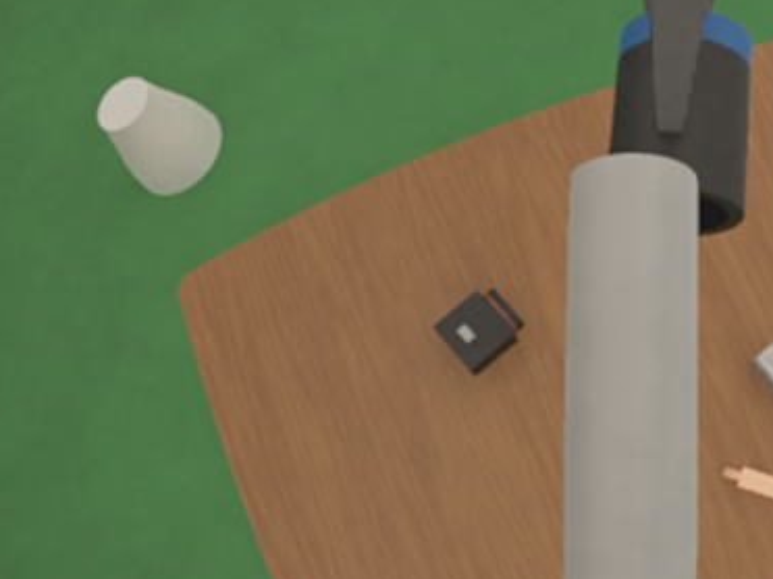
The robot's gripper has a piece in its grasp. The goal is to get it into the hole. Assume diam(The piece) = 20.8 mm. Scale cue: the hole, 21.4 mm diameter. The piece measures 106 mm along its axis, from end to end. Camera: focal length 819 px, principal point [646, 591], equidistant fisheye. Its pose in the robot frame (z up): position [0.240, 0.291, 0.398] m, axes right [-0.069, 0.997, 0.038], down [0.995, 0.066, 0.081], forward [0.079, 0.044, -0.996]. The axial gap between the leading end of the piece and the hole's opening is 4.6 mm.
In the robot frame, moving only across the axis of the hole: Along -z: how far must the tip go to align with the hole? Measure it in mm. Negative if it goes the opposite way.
25.7
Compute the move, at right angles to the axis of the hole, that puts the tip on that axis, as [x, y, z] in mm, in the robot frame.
[-0.2, 8.2, -25.7]
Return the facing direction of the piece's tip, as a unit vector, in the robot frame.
[-1.00, -0.06, 0.00]
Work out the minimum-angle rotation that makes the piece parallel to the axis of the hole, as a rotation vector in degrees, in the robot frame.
[0, 1, -4]
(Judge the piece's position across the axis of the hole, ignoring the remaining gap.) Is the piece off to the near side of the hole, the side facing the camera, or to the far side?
near
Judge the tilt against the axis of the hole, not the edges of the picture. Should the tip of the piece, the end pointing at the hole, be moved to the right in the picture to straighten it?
Yes
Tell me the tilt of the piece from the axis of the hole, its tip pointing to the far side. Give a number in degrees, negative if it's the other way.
0
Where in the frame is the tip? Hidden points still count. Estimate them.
[633, 180]
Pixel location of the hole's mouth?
[674, 213]
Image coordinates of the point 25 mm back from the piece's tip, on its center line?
[631, 322]
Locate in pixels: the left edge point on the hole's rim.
[619, 209]
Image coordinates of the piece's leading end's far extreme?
[633, 203]
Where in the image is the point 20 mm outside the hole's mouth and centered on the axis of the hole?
[667, 309]
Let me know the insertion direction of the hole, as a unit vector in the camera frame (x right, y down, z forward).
[0.07, -0.99, -0.09]
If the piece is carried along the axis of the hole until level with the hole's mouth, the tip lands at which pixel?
[635, 156]
